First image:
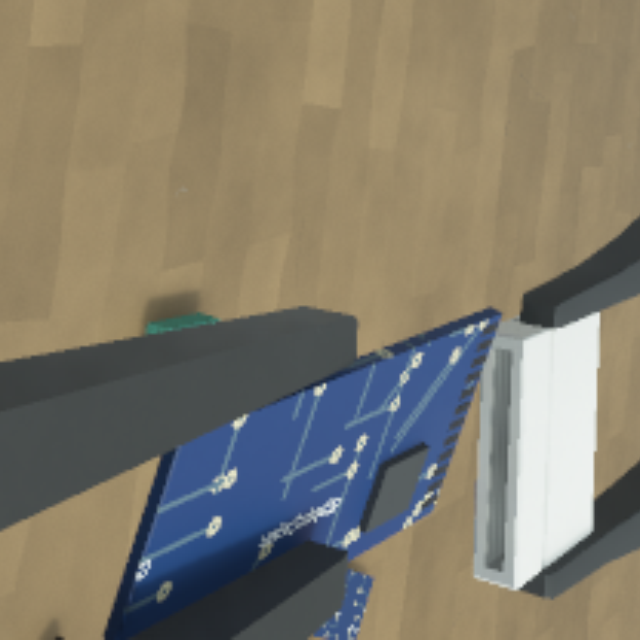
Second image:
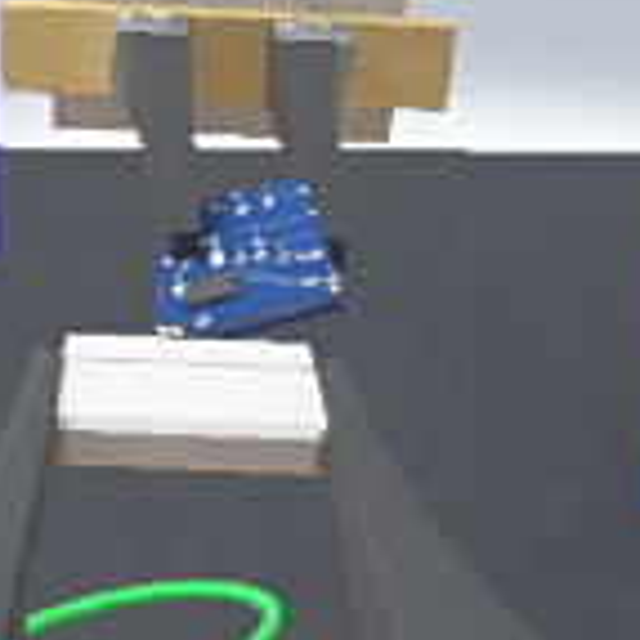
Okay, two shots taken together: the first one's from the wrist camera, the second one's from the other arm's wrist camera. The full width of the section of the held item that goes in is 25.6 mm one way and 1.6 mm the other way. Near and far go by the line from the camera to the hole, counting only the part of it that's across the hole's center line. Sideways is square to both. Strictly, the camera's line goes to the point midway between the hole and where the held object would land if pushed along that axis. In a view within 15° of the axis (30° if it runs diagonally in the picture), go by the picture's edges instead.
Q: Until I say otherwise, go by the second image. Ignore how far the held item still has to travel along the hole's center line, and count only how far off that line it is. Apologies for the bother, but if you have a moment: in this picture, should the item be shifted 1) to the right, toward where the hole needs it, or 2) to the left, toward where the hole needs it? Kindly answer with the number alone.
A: 2
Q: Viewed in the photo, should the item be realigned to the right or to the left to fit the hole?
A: Left
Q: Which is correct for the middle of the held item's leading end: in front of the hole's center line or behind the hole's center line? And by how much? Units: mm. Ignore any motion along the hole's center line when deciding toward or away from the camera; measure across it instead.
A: 0.9 mm behind
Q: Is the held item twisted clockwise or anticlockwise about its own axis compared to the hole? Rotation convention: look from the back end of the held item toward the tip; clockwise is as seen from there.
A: Clockwise
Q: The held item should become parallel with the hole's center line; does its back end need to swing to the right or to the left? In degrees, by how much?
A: 0°
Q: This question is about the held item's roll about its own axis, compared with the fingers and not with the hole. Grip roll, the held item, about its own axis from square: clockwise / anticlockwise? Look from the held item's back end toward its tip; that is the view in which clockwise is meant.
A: Clockwise
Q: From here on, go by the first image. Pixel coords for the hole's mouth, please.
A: (498, 458)
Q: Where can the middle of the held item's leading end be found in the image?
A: (462, 409)
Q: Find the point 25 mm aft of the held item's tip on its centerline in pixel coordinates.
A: (345, 466)
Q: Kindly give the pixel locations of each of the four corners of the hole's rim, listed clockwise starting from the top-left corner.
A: (493, 346), (512, 350), (503, 572), (484, 567)
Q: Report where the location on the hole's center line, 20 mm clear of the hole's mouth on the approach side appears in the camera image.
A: (416, 506)
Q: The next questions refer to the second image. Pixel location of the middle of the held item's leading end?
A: (250, 329)
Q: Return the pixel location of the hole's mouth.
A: (187, 361)
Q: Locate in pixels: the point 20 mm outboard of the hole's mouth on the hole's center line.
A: (185, 303)
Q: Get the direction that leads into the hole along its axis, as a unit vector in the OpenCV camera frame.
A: [0.00, 0.39, -0.92]
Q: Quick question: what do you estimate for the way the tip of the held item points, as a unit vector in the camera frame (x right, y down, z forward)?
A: [0.00, 0.39, -0.92]
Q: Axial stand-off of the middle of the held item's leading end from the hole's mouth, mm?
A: 10.7 mm
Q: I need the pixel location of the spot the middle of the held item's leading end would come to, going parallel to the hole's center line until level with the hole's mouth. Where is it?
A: (255, 361)
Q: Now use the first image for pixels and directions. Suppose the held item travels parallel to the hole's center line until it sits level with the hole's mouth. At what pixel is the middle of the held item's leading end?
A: (503, 389)
